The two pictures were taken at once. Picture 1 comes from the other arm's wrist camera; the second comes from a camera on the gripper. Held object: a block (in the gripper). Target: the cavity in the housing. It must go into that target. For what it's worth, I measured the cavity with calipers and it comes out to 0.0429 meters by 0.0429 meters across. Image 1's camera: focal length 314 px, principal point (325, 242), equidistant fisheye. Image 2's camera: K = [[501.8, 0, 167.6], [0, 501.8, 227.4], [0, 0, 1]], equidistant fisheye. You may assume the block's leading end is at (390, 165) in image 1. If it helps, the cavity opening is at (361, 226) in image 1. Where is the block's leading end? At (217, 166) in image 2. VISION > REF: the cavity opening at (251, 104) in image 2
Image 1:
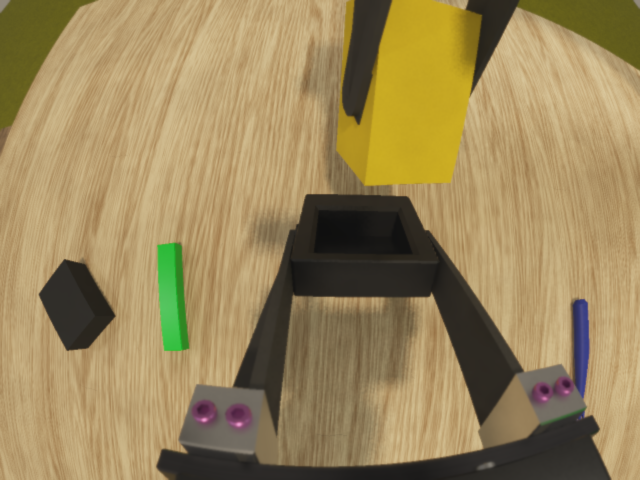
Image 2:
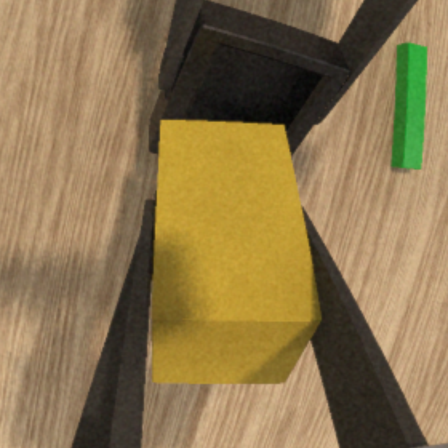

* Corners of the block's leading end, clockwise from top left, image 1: (336, 150), (408, 150), (450, 183), (364, 186)
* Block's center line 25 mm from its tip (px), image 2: (220, 218)
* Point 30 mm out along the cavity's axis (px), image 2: (261, 160)
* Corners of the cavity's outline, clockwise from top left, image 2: (221, 48), (324, 79), (276, 150), (183, 129)
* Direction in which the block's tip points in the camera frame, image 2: [0.02, -0.77, 0.63]
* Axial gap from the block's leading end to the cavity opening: 28 mm
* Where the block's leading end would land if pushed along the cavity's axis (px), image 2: (212, 113)
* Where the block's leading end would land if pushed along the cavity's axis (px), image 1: (385, 218)
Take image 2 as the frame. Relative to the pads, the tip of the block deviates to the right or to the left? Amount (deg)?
0°
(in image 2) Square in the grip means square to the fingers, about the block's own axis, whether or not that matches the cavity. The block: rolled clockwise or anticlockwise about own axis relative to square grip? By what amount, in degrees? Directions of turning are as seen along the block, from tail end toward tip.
0°
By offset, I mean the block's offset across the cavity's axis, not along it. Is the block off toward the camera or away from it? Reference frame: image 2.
away
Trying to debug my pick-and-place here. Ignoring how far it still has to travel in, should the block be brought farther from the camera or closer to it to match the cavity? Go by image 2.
Closer
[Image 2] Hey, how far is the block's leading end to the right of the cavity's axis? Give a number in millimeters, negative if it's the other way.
-16
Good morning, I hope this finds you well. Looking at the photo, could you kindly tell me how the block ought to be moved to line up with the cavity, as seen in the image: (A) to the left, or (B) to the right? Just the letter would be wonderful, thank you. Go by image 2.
B
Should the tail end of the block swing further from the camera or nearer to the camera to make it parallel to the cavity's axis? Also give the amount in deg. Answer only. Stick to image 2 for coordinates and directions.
5° further
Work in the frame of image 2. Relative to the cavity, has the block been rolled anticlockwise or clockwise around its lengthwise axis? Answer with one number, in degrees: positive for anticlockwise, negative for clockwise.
16
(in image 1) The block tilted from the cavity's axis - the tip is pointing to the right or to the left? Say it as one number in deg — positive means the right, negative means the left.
-4
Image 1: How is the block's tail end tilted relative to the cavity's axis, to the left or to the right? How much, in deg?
4° right
